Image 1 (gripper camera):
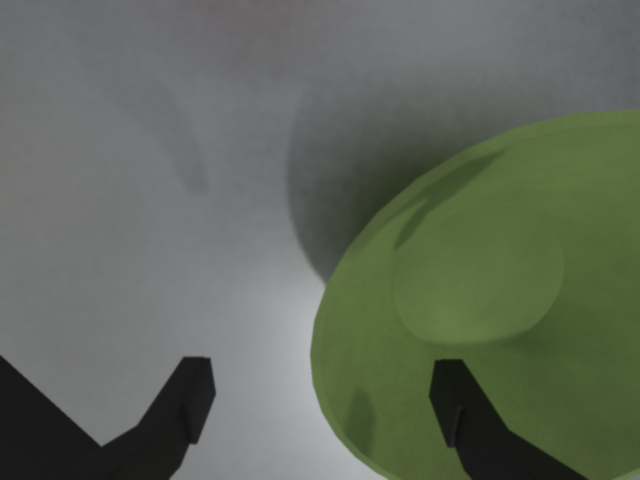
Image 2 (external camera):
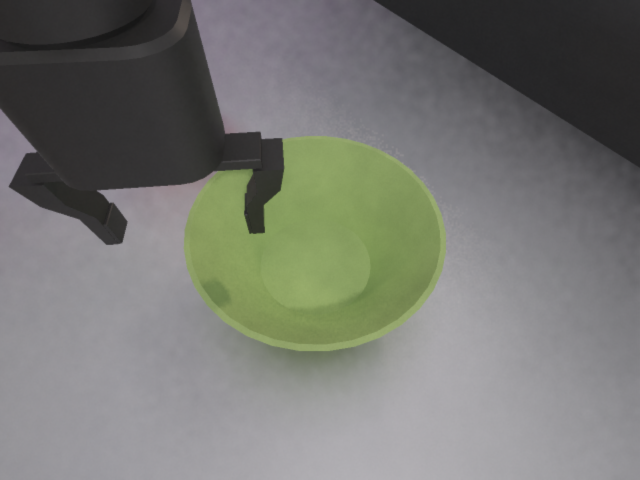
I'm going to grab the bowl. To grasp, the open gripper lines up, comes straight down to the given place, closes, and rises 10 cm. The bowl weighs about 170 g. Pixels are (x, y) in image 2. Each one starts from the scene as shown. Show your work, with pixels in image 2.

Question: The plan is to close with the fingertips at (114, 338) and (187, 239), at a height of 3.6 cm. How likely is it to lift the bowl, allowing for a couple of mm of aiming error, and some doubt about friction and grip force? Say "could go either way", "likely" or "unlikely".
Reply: Way in: a finger hits the bowl at (188, 225).
Answer: unlikely

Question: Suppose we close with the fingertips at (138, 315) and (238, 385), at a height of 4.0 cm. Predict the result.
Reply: Way in: clear.
Between the pads: nothing. They close 1.2 cm to the side of it.
Answer: The fingers miss it, and close on air.
